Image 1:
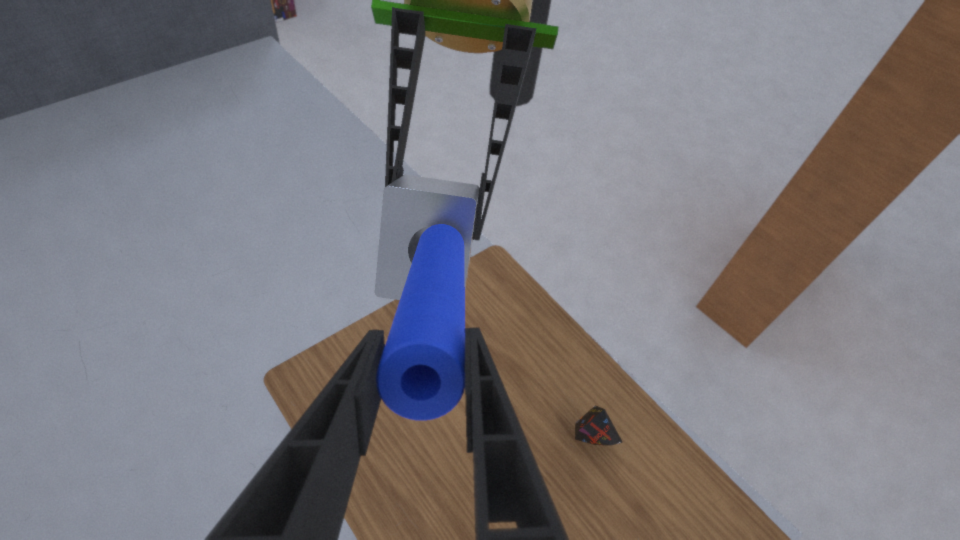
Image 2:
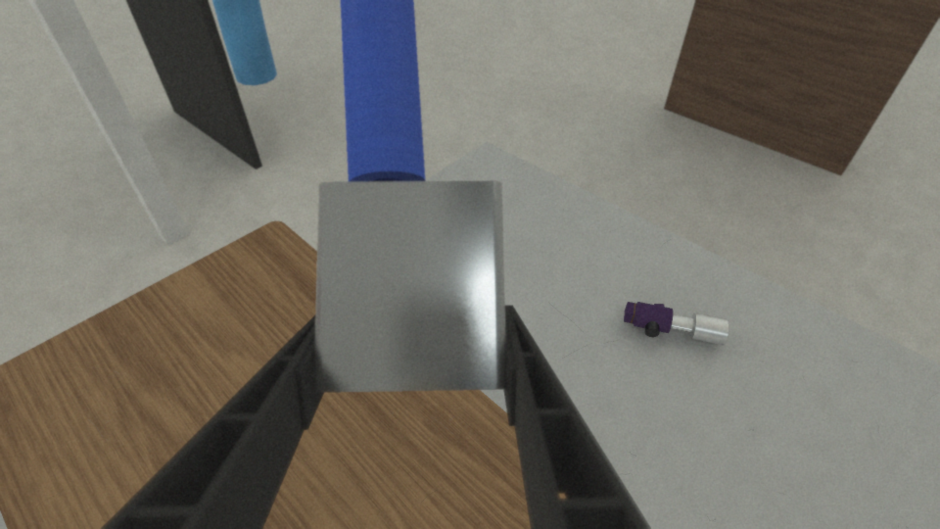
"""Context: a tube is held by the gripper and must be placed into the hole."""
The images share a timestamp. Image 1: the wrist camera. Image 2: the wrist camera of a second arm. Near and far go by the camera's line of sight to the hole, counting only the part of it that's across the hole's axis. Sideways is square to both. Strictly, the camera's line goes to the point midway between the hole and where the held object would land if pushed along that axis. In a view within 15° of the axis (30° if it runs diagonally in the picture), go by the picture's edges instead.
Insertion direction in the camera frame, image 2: [0.01, 0.99, -0.14]
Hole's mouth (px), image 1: x=434, y=251
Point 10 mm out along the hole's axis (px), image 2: x=402, y=177
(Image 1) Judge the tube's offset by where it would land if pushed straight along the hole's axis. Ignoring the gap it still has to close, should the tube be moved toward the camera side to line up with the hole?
No
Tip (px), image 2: x=387, y=183
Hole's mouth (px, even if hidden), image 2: x=402, y=210
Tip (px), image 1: x=441, y=246
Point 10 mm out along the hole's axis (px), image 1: x=431, y=256
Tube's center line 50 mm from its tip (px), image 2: x=378, y=22
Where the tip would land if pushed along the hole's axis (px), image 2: x=387, y=206
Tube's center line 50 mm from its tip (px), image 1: x=436, y=278
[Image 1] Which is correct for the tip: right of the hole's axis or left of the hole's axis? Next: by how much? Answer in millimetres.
Right, 2.3 mm
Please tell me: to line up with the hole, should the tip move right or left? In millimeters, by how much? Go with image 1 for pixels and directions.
Left, 2.3 mm
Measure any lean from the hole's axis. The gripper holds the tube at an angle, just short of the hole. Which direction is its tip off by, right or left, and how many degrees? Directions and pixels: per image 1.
Left, 3 degrees
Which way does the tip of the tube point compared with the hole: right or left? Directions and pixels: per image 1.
Left
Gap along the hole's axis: 6.7 mm
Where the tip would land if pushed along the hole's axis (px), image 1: x=442, y=243
